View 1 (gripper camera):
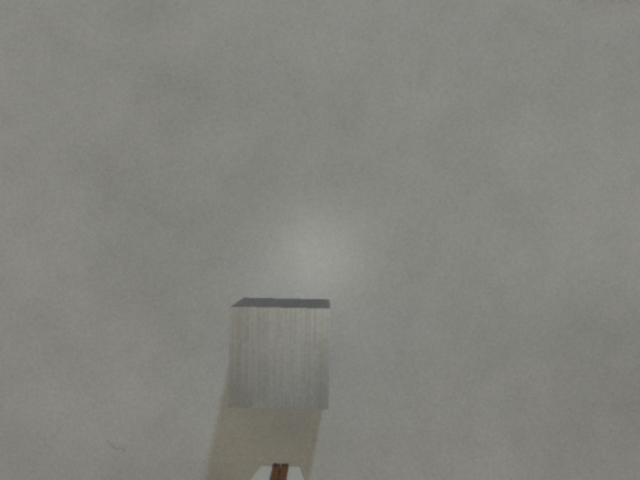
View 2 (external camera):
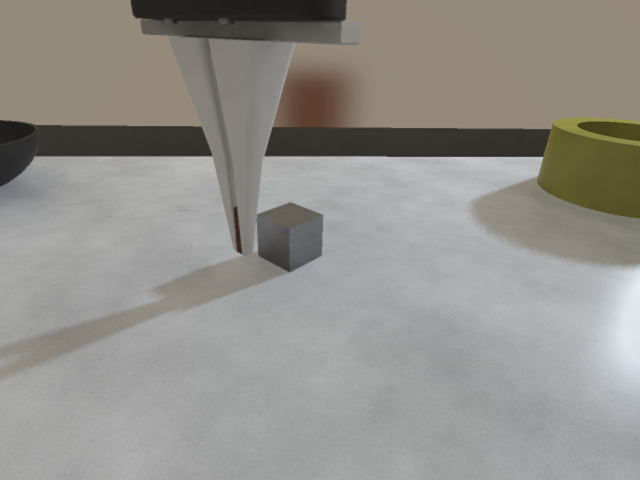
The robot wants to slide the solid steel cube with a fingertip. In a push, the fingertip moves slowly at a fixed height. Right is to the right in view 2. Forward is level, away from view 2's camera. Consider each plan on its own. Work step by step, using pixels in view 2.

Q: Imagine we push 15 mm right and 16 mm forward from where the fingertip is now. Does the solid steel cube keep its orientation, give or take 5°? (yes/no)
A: Center of mass: (290, 235)
Path: (243, 252) to (277, 237)
The line of the push goes through the center of mass.
That leaves almost no lever to turn it.
Answer: yes

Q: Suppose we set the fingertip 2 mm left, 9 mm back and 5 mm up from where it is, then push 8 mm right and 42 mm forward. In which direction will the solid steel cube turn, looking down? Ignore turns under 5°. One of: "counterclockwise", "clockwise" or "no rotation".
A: Center of mass: (290, 235)
Path: (235, 251) to (265, 214)
Looking along the push, its line passes 15 mm left of the center of mass.
Pushing on the left turns it clockwise.
Answer: clockwise

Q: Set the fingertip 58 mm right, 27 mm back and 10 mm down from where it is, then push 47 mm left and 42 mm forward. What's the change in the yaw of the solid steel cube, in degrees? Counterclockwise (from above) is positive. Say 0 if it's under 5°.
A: Center of mass: (290, 235)
Path: (371, 306) to (271, 255)
Looking along the push, its line passes 12 mm left of the center of mass.
Pushing on the left turns it clockwise.
Answer: -52
